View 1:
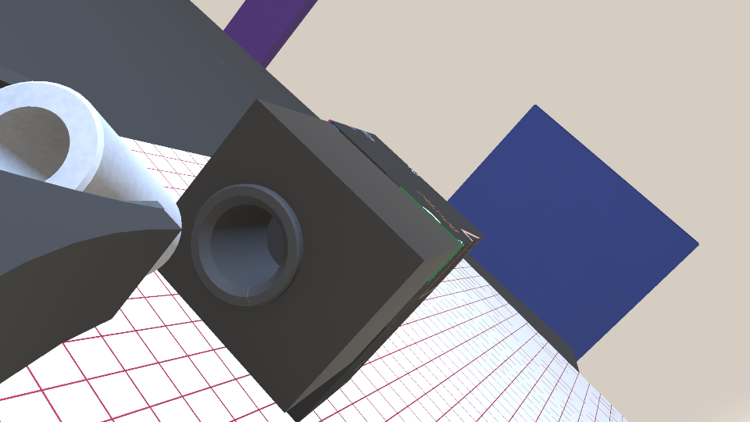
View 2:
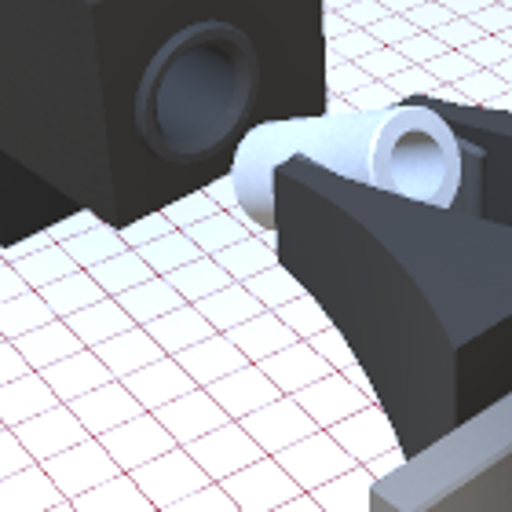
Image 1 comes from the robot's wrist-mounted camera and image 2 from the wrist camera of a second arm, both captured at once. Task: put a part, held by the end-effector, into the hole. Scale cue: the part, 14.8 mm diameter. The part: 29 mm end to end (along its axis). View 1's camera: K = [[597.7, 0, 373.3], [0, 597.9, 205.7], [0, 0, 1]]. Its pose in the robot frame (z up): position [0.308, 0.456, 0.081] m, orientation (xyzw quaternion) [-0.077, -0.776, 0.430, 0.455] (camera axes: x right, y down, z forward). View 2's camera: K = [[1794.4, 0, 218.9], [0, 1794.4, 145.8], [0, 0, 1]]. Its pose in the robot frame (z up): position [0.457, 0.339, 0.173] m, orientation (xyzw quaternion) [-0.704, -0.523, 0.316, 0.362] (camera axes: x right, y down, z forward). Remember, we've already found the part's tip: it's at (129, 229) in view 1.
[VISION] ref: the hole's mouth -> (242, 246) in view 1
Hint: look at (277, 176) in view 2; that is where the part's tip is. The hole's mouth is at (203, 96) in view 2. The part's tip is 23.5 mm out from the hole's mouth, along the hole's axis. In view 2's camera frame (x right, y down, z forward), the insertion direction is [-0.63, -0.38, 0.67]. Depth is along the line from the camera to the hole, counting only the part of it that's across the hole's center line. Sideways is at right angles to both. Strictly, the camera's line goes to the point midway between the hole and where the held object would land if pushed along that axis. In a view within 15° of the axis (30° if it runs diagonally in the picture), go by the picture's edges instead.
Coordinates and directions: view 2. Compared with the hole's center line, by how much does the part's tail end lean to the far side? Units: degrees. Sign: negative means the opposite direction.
-19.1
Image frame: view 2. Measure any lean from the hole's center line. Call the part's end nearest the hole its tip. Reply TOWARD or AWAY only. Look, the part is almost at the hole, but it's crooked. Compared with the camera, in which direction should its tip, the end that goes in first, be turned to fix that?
TOWARD
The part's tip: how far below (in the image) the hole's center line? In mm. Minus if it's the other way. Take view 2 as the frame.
4.3
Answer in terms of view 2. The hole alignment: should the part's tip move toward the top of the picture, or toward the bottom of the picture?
up
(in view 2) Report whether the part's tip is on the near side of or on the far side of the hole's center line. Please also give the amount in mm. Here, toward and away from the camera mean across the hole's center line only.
near side, 4.2 mm
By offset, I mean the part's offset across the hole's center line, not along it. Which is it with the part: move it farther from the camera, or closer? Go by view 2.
Move it farther from the camera, 4.2 mm.
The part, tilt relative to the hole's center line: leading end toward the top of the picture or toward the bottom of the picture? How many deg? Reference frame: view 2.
down, 20.1°
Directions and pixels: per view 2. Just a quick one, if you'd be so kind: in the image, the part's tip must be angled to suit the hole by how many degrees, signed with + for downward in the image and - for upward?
-20.1°
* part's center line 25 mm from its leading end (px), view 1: (45, 164)
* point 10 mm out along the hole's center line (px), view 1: (209, 250)
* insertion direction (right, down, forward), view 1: [0.31, -0.01, 0.95]
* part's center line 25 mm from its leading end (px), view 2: (394, 166)
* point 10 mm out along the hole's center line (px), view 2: (247, 122)
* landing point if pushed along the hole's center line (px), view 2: (171, 112)
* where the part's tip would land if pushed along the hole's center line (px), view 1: (220, 223)
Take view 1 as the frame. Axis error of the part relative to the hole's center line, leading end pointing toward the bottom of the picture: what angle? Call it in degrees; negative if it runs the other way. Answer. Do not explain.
16.2
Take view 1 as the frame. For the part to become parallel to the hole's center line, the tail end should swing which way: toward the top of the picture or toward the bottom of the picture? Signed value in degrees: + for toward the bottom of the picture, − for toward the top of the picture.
16.2
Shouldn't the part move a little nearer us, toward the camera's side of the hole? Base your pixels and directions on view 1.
Yes
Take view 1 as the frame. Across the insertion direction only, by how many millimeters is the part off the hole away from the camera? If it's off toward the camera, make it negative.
+4.0 mm
